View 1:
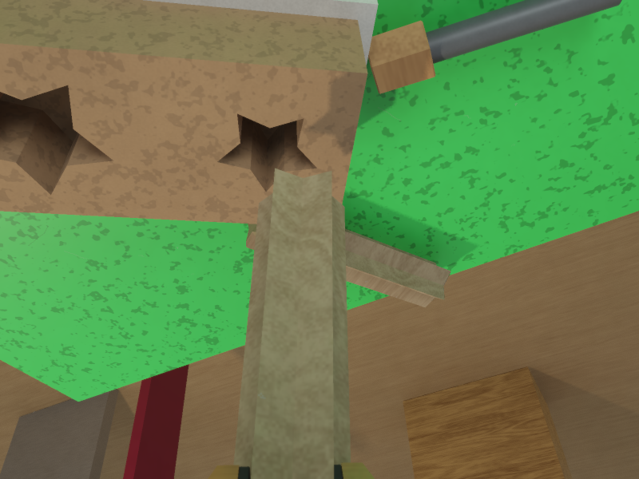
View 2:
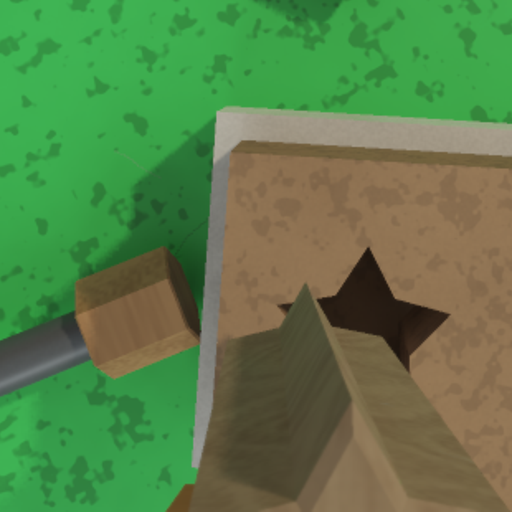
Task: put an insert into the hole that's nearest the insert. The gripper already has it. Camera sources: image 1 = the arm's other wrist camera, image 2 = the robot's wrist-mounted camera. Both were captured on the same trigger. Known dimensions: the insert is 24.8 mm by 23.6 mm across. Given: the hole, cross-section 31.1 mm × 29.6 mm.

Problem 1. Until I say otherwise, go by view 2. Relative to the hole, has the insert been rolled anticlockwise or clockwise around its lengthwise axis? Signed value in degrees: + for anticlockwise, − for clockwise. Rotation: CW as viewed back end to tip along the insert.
+4

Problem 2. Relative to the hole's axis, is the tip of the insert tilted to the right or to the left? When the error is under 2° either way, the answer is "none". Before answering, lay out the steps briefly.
Tip at (305,362)
50 mm back along its center line: (319,427)
If it were straight, that would be at (300,471)
The difference has a component of 18.4 px to the right
At about 8.38 px/mm, that's 18.4 / 8.38 = 2.2 mm
Its back end leans asin(2.2 / 50) = 3° that way, so its tip points to the left
=> left

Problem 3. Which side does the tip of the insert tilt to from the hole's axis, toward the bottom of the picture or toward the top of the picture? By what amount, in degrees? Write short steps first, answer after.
Tip at (305,362)
50 mm back along its center line: (319,427)
If it were straight, that would be at (300,471)
The difference has a component of 42.5 px toward the top of the picture
At about 8.45 px/mm, that's 42.5 / 8.45 = 5.0 mm
Its back end leans asin(5.0 / 50) = 6° that way, so its tip points toward the bottom of the picture
=> down, 6°
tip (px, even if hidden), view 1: (302,192)
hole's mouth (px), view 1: (268,152)
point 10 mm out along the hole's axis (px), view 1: (267,173)
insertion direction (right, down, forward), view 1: [-0.04, -0.73, 0.68]
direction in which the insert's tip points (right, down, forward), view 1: [0.01, -0.79, 0.61]
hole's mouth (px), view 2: (362,338)
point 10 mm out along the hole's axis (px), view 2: (364,352)
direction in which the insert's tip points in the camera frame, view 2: [-0.11, 0.13, 0.98]
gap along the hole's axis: 17.6 mm
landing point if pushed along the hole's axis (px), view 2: (306,337)
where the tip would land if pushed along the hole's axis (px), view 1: (301,153)

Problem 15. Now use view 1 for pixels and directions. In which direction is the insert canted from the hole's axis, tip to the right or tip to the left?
right

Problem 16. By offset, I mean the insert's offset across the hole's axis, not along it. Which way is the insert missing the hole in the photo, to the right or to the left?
It's missing it to the right.
